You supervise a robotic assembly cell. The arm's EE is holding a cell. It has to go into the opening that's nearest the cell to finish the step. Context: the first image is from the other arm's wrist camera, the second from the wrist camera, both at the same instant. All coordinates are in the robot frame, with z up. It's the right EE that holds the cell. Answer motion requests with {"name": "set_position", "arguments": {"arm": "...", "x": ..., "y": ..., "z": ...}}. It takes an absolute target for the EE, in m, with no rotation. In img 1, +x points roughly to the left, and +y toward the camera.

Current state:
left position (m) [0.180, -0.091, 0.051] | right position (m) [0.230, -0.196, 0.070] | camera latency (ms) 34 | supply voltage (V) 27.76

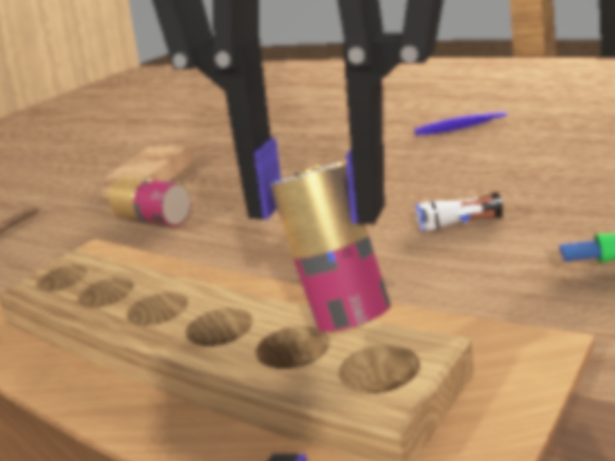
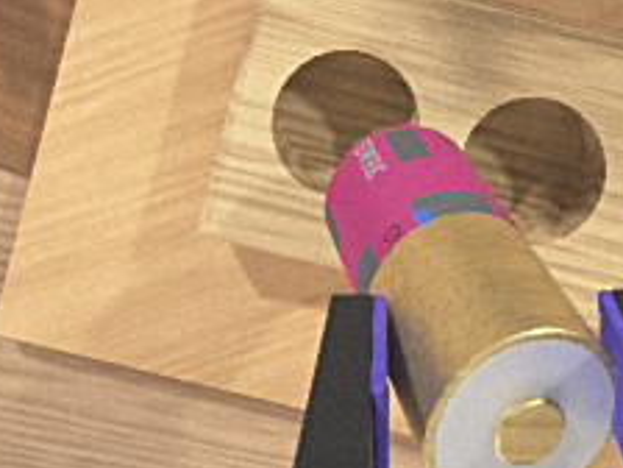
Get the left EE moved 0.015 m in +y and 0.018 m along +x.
{"name": "set_position", "arguments": {"arm": "left", "x": 0.198, "y": -0.076, "z": 0.051}}
